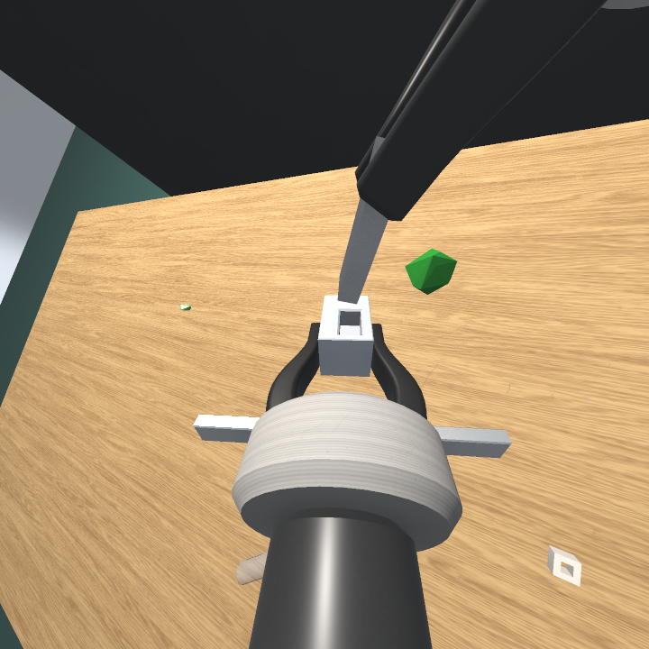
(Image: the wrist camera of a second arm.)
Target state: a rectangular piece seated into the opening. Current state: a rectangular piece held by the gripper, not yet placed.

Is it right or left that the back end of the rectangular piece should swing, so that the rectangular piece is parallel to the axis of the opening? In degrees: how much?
Left, 12.7 degrees
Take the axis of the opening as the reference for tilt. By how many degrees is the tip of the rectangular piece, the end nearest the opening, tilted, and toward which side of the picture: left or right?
12.7° to the left
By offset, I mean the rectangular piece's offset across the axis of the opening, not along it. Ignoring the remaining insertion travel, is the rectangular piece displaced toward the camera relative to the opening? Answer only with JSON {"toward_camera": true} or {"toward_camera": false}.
{"toward_camera": true}
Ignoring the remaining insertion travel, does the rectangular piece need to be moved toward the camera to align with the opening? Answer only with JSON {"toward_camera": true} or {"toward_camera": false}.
{"toward_camera": false}
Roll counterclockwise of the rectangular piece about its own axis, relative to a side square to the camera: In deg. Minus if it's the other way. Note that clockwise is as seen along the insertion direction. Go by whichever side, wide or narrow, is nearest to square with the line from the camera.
9.5
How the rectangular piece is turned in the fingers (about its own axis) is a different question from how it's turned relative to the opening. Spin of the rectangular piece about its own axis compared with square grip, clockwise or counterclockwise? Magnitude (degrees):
Counterclockwise, 1.2 degrees
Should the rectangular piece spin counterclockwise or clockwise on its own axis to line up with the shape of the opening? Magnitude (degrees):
0.0 degrees
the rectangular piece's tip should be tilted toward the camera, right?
yes
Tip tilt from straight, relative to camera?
10.7° away from the camera.
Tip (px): x=347, y=288
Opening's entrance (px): x=350, y=321
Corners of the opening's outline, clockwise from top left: x=340, y=309, x=360, y=309, x=362, y=334, x=338, y=333
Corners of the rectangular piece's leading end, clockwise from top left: x=339, y=274, x=357, y=278, x=356, y=304, x=337, y=300
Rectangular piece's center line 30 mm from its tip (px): x=365, y=232
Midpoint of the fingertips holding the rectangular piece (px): x=371, y=198
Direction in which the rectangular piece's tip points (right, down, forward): [-0.16, 0.63, 0.76]
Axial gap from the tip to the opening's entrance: 21.8 mm
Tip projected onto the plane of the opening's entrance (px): x=347, y=323
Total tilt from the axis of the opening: 16.6 degrees
